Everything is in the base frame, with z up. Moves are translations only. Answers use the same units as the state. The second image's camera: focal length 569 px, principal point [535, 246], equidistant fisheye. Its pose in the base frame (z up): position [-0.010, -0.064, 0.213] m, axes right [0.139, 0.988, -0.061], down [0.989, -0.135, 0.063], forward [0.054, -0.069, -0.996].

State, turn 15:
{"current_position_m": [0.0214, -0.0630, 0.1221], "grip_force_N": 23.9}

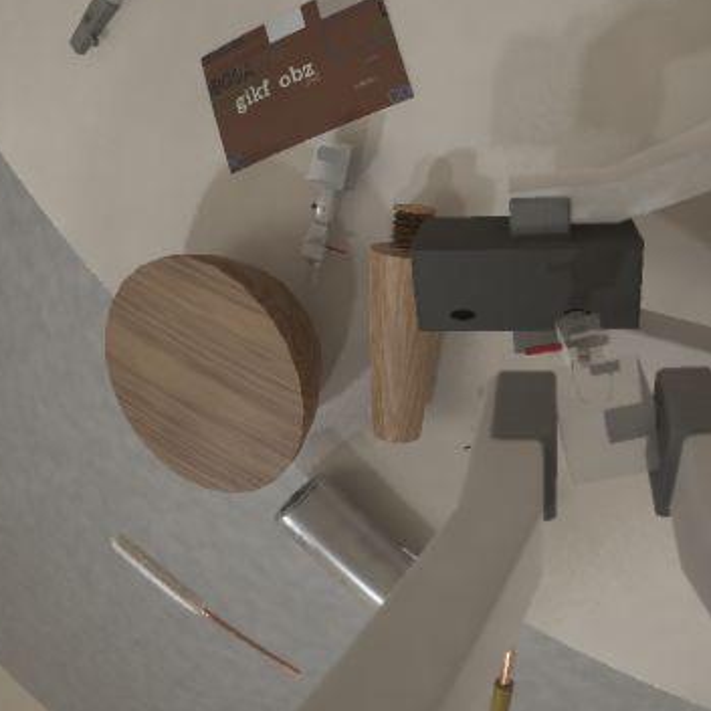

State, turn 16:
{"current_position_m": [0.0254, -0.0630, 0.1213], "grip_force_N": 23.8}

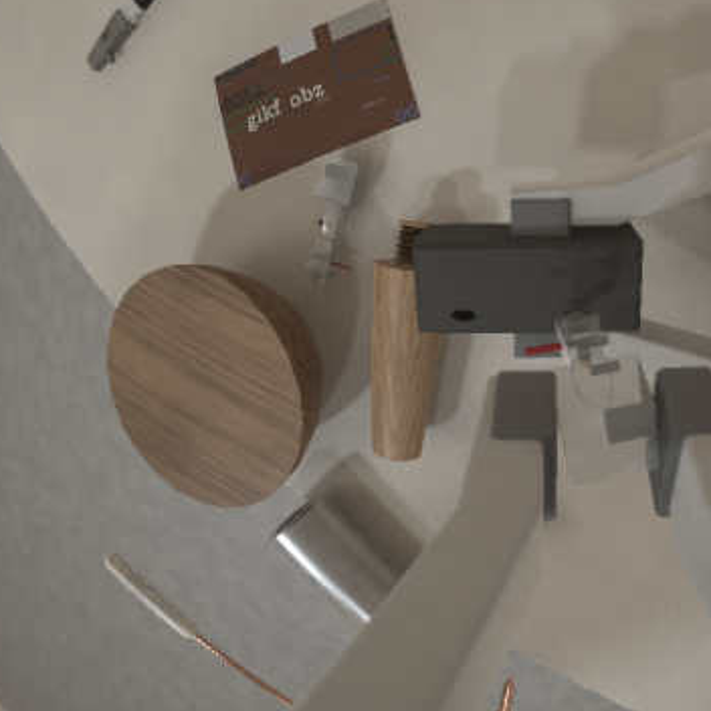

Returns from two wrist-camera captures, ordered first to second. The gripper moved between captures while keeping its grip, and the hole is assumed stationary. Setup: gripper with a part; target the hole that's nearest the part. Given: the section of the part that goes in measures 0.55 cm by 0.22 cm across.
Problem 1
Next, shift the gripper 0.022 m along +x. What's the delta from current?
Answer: [0.0220, 0.0000, 0.0000]
